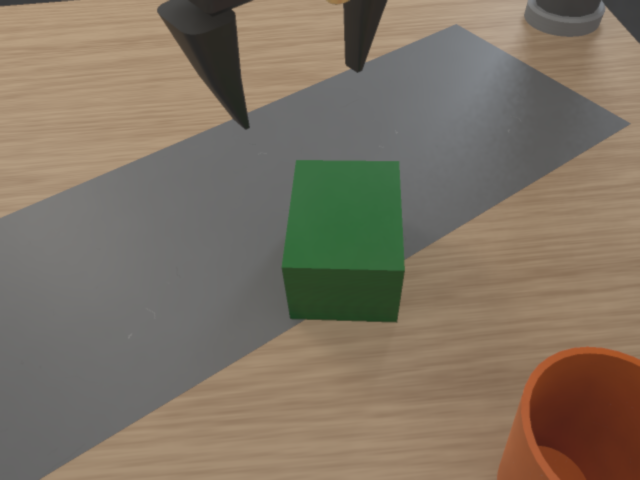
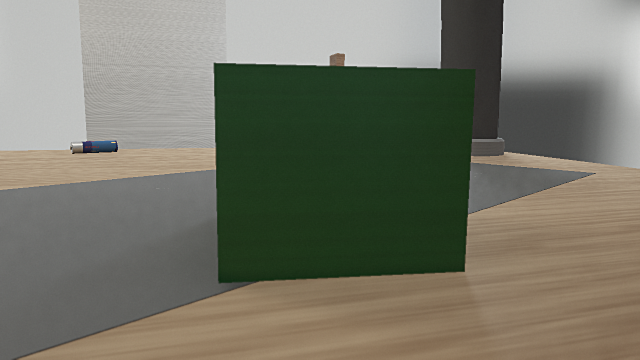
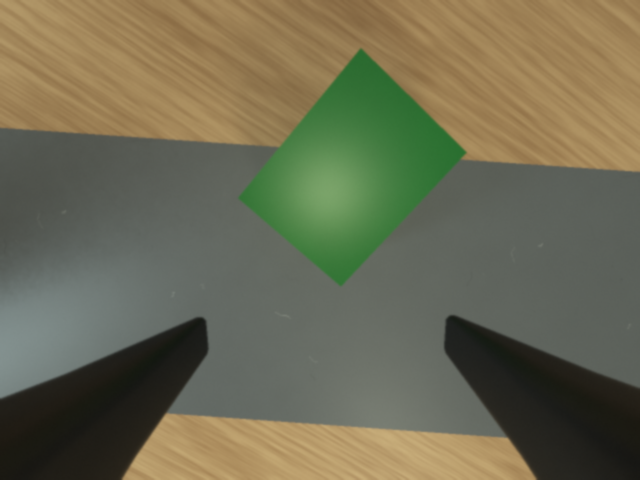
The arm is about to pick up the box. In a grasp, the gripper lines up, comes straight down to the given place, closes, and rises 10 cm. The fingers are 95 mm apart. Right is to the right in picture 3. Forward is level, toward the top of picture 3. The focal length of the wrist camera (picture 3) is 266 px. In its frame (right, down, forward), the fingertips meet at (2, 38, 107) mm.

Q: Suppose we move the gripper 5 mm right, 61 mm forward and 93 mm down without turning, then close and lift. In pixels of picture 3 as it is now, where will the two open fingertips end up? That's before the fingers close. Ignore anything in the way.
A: (264, 188) and (398, 186)

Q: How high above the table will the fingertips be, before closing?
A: 27 mm

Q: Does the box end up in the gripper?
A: No.

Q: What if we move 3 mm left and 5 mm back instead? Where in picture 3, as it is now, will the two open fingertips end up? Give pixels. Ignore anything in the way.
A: (201, 346) and (436, 345)

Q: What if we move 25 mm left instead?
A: (146, 334) and (381, 333)

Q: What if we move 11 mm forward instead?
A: (205, 308) and (446, 307)
